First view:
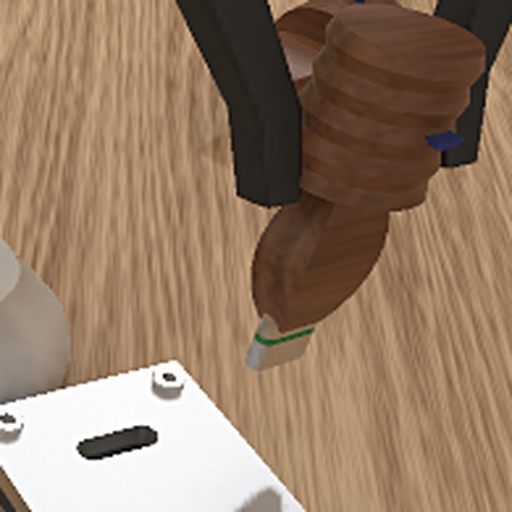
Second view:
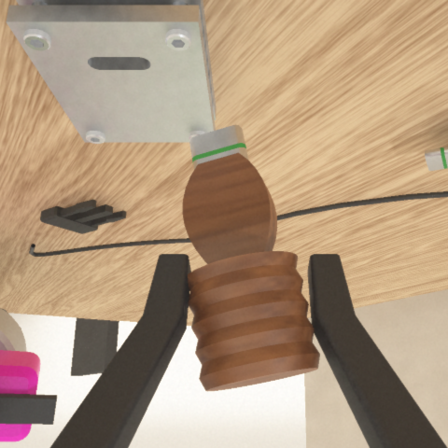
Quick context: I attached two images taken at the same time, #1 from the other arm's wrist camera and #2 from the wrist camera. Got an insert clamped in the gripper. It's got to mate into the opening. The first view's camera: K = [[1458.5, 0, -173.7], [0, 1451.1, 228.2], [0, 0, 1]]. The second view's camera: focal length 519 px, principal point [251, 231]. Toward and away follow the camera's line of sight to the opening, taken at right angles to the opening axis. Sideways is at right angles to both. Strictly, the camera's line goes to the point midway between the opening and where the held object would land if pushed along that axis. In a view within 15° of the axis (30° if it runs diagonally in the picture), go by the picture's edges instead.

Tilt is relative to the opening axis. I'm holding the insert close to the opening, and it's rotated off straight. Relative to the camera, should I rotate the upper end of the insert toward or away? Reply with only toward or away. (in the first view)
toward
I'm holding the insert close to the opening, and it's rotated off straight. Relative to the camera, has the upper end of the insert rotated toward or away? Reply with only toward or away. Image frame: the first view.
away
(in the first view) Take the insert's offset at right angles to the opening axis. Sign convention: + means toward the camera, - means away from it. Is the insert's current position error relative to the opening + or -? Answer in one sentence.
The error is -.
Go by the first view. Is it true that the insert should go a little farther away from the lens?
No
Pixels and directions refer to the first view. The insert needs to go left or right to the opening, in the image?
Left
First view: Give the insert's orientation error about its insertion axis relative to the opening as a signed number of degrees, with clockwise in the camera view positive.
-13°
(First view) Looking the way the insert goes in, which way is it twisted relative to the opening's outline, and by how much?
Counterclockwise, 13°
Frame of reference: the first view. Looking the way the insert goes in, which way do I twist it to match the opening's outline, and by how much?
Clockwise, 13°
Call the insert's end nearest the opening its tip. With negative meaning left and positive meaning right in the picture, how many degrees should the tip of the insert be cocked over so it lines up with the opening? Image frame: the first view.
6°
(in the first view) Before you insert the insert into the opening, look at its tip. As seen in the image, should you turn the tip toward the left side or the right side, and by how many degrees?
The right side, 6 degrees
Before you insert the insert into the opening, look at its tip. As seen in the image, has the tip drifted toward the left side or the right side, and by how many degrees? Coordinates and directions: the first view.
The left side, 6 degrees
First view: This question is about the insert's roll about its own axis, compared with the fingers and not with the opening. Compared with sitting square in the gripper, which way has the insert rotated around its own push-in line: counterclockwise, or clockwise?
It has rotated counterclockwise, by 13 degrees.
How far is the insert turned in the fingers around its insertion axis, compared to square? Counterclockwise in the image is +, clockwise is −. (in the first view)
13°
